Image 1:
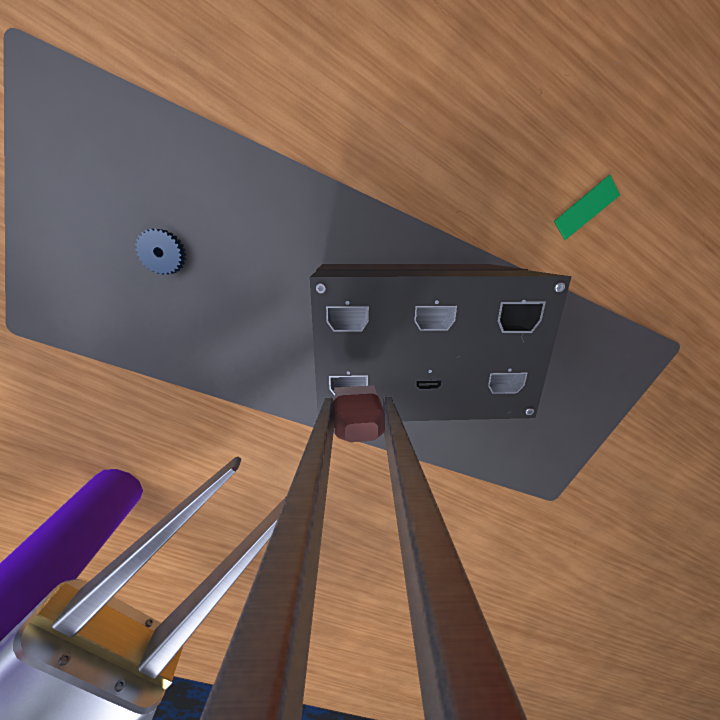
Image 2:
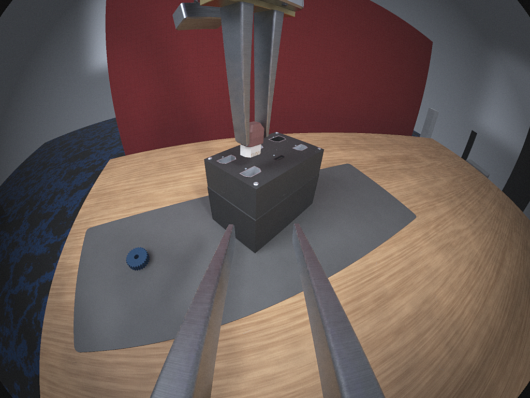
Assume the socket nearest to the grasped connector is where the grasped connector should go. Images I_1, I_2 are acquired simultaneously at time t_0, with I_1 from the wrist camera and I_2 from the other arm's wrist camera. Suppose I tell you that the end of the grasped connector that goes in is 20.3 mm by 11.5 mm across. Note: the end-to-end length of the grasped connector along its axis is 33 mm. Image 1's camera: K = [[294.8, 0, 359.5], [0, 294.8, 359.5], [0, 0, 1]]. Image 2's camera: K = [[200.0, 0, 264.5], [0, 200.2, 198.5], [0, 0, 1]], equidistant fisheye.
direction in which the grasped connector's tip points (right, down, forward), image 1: [-0.11, -0.35, 0.93]
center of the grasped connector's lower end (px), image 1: (354, 396)
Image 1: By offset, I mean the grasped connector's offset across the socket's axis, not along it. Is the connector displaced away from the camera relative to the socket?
No
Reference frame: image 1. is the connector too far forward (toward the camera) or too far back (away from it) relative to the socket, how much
too far forward, 3.3 mm
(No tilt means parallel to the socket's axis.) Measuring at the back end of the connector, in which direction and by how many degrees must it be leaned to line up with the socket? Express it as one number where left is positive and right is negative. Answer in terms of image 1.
+3°
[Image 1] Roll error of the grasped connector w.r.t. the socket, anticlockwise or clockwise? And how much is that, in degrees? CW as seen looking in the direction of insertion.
anticlockwise, 1°
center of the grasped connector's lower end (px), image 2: (251, 154)
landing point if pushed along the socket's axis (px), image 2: (251, 169)
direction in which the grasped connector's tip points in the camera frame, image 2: [-0.08, 0.81, 0.58]
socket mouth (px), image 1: (348, 386)
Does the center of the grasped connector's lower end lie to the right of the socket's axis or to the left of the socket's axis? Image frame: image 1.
right
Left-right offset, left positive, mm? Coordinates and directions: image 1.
-3.1 mm
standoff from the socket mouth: 18.5 mm
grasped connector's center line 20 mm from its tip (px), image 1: (358, 416)
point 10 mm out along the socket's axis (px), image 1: (348, 394)
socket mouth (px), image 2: (251, 171)
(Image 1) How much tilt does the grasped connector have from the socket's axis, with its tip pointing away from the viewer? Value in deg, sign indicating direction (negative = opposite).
+1
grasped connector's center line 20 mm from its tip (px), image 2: (252, 135)
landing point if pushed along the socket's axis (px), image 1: (353, 380)
